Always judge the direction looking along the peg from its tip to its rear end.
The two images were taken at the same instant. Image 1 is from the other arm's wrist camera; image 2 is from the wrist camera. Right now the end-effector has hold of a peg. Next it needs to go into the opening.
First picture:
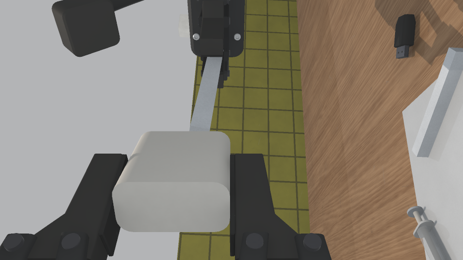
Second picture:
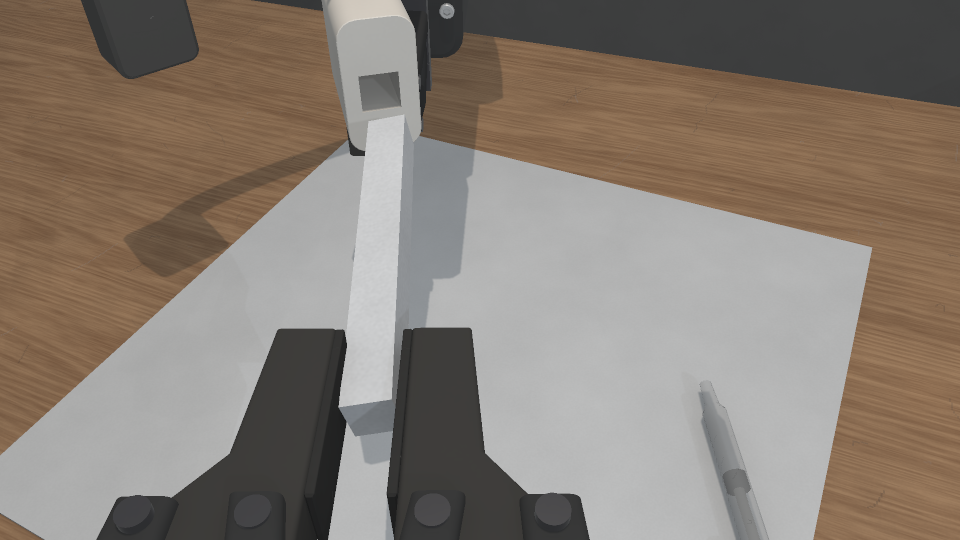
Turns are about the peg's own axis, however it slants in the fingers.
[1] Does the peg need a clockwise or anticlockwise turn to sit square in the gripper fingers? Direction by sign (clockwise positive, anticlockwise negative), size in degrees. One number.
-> -10.2
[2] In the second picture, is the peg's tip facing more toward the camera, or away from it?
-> Away
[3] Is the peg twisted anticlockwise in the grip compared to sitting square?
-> No
